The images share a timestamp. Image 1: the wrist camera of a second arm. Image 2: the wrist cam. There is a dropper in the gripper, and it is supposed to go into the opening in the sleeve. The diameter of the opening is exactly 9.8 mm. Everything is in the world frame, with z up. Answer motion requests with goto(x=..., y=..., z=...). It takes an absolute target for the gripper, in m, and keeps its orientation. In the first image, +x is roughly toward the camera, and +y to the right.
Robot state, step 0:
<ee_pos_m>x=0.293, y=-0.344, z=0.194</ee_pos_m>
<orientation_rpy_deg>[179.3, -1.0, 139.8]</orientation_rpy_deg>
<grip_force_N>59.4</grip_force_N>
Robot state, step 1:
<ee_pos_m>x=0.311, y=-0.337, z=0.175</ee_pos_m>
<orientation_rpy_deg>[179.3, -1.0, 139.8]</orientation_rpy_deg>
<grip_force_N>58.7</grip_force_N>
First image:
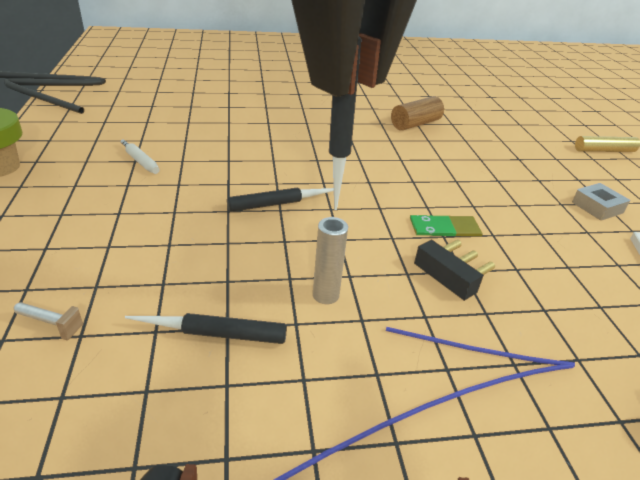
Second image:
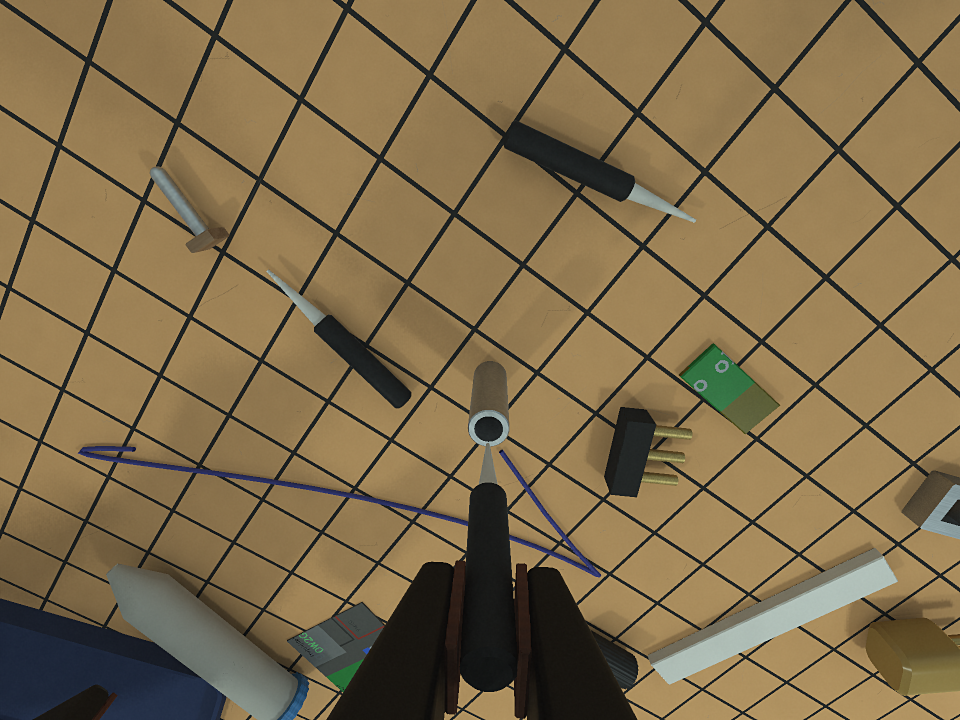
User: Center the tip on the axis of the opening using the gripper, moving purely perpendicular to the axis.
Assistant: goto(x=0.311, y=-0.337, z=0.175)

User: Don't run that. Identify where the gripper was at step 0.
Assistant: x=0.293, y=-0.344, z=0.194
